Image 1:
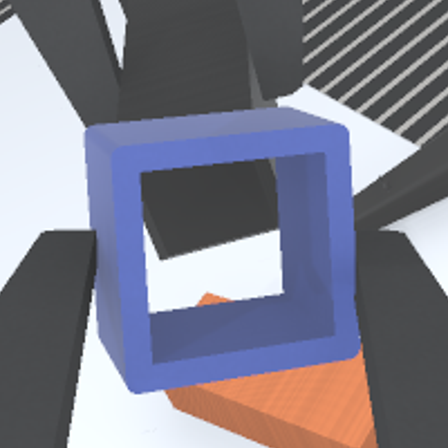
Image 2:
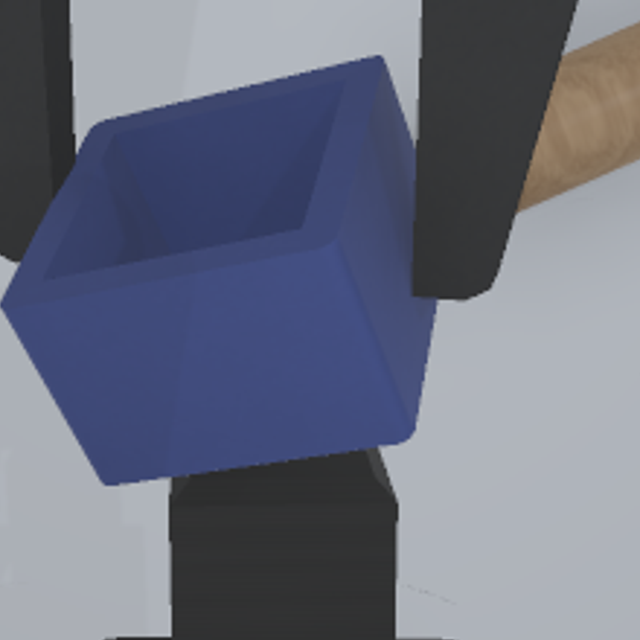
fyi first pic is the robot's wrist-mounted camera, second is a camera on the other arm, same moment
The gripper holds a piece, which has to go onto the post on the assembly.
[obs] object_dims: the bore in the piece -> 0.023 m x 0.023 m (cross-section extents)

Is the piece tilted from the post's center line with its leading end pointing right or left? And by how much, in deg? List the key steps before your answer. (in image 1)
Leading end at x=198, y=222
20 mm back along its center line: x=239, y=255
If it were straight, that would be at x=199, y=323
The difference has a component of 41.0 px right
At about 8.29 px/mm, that's 41.0 / 8.29 = 4.9 mm
Its rear end leans asin(4.9 / 20) = 14° that way, so its leading end points left
So: 14° left
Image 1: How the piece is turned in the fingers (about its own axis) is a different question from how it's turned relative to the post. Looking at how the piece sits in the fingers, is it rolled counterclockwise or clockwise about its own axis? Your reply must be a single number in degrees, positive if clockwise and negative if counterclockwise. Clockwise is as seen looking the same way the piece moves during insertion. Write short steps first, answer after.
Across its leading end, its midline runs from x=191, y=115 to x=204, y=328
Square in the fingers, that would run from x=198, y=114 to x=197, y=329
So it's rolled about 4° counterclockwise
So: -4
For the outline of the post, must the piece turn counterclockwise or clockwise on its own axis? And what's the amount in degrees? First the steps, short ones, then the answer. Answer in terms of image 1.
Across its leading end, its midline runs from x=191, y=115 to x=204, y=328
Matched to the post, that would run from x=159, y=123 to x=235, y=318
So it's rolled about 18° clockwise
So: 18° counterclockwise
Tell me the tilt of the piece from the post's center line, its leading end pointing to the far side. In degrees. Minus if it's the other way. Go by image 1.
25
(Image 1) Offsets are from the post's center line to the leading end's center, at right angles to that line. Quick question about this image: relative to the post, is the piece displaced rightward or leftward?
It's displaced leftward.
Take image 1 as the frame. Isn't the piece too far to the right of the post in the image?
No
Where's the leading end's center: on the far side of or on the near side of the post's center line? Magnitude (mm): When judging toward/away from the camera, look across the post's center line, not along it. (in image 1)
3.0 mm to the near side
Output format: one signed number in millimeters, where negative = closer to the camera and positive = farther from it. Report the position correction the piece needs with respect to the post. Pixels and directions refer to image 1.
3.0
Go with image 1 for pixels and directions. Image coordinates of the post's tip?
x=205, y=198
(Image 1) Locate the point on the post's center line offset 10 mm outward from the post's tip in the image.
x=205, y=241
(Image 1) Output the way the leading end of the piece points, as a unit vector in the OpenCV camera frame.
[-0.29, -0.06, 0.96]
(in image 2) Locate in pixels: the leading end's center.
x=281, y=359
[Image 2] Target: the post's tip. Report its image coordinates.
x=278, y=448
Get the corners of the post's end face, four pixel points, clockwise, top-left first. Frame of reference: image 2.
x=191, y=423, x=356, y=421, x=374, y=475, x=190, y=478
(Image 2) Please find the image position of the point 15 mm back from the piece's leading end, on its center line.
x=222, y=227
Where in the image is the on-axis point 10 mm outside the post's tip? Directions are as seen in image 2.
x=278, y=347
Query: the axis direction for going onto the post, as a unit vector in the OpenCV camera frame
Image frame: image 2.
[0.00, 0.95, 0.30]
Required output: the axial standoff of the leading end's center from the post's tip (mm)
9.7
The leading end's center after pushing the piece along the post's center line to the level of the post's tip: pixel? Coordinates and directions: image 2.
x=281, y=459
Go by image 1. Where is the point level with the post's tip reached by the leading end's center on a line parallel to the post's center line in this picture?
x=197, y=181
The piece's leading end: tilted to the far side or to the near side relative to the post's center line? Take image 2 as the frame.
Far side
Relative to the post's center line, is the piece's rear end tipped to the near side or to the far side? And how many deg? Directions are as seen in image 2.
21° to the near side
